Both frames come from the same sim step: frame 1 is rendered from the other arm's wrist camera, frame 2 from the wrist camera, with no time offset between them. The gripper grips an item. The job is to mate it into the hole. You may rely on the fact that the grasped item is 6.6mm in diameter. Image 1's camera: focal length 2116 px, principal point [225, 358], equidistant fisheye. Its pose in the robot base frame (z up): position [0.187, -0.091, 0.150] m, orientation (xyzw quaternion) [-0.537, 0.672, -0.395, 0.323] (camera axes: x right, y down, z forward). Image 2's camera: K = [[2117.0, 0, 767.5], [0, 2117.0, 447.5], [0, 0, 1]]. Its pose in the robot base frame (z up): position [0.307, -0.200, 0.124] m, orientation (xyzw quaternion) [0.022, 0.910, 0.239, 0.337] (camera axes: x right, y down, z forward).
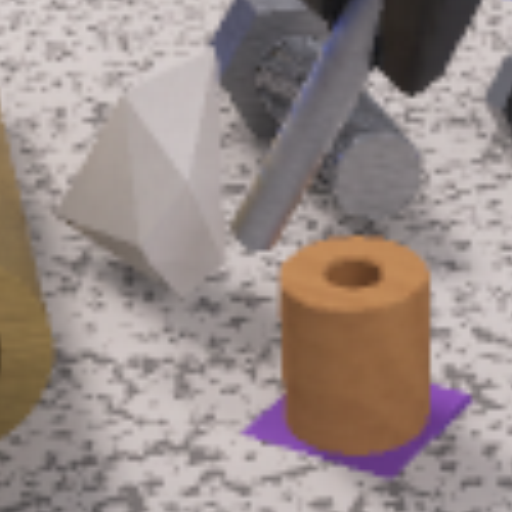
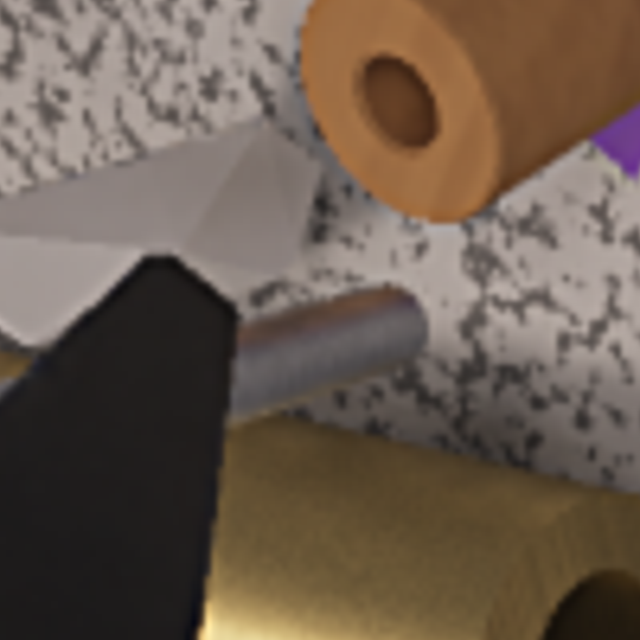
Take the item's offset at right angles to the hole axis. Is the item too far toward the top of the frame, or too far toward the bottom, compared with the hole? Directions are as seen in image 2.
Too far toward the bottom

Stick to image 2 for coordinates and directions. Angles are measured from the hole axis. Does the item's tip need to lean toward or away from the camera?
It needs to lean toward the camera.

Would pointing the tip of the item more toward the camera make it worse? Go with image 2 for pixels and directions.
No

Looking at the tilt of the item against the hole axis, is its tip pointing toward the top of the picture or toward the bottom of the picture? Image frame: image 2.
Down
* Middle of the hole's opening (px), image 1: [353, 271]
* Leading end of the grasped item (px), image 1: [254, 232]
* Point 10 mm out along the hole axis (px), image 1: [352, 206]
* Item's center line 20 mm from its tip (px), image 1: [311, 125]
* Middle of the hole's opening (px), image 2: [395, 105]
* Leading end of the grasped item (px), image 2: [389, 326]
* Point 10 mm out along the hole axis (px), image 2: [304, 158]
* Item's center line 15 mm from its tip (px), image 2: [289, 356]
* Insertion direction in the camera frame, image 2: [0.55, -0.50, 0.67]
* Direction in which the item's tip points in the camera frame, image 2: [0.29, -0.19, 0.94]
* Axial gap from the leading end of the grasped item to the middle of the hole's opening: 9.4 mm
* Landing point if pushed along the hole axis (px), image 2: [469, 270]
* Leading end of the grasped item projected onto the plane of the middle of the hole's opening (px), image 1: [257, 294]

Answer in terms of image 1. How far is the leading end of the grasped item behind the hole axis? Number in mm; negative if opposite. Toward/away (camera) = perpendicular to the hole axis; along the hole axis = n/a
-5.3

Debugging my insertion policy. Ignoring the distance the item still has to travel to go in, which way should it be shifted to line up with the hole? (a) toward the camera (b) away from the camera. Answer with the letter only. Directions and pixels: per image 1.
b

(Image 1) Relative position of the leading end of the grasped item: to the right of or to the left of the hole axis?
Left
